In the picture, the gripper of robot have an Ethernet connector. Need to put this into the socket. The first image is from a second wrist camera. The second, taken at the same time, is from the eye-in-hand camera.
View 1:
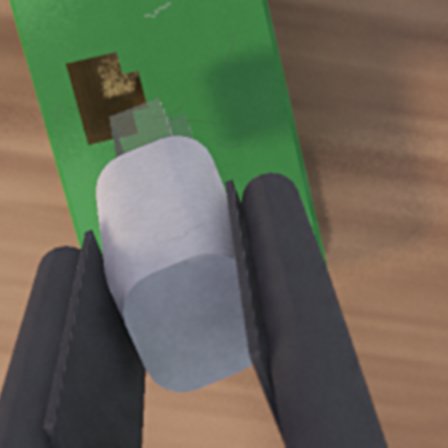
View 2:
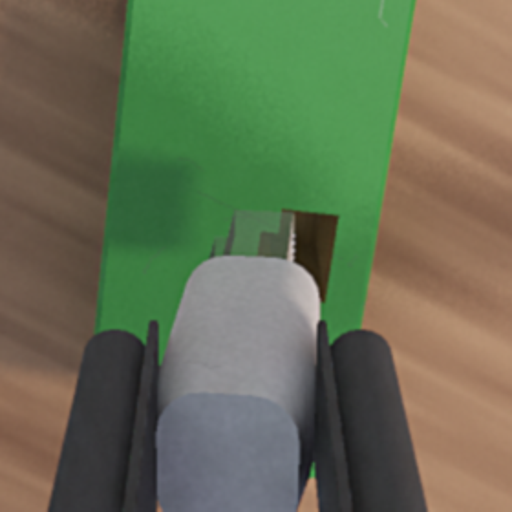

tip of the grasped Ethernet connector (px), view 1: [150, 146]
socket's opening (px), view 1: [102, 98]
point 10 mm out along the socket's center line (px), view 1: [96, 125]
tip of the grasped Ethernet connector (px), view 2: [263, 258]
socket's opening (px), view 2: [303, 256]
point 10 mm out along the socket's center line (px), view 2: [309, 300]
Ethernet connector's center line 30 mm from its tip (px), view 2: [236, 412]
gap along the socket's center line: 9.7 mm
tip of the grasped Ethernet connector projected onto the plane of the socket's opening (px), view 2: [261, 219]
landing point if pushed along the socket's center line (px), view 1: [151, 118]
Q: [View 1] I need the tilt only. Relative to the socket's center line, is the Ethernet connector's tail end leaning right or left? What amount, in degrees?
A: right, 7 degrees
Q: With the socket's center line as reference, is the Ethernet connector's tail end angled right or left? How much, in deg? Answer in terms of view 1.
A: right, 7 degrees
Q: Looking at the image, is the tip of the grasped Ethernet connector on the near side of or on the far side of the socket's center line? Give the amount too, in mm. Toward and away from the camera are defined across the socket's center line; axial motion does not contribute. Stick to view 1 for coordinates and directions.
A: far side, 2.0 mm
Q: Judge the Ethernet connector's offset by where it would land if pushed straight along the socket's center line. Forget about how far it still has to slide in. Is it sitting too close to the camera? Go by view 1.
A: No
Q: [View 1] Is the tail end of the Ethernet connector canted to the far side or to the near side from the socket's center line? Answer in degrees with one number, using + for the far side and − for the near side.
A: 1
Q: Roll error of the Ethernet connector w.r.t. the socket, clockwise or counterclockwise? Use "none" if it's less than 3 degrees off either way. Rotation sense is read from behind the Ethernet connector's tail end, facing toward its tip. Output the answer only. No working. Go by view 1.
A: counterclockwise
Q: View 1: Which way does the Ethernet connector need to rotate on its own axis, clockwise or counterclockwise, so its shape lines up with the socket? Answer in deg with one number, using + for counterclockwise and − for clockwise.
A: -7
